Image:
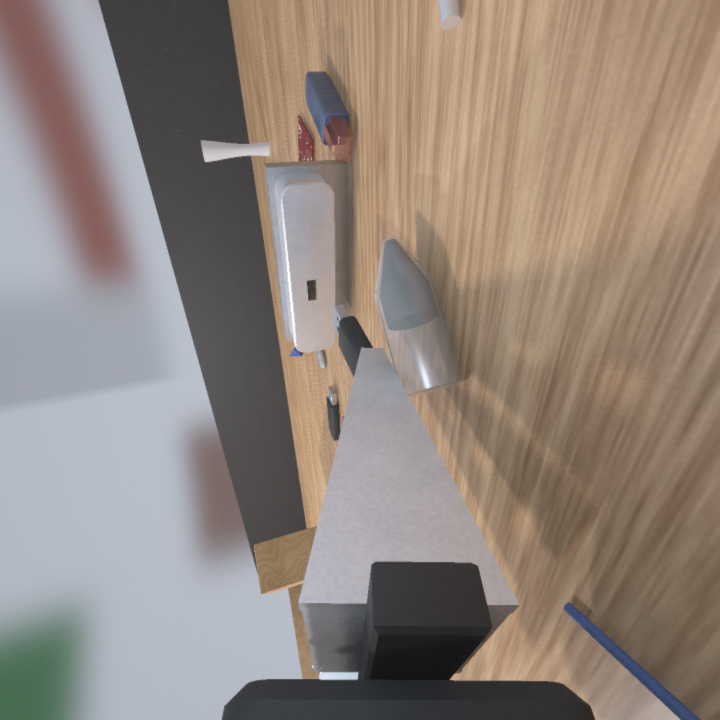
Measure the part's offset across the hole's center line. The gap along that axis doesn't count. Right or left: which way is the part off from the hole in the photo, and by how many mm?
Right, 6 mm
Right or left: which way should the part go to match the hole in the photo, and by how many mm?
Left, 6 mm
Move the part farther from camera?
Yes
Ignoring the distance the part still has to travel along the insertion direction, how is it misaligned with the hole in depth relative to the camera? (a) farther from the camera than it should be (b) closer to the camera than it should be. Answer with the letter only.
b
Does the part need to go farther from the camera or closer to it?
Farther from the camera, by 5 mm.
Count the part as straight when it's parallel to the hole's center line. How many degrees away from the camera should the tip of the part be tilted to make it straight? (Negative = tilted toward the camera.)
4°
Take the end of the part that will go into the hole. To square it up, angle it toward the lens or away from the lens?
Away from the lens
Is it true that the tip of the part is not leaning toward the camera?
No
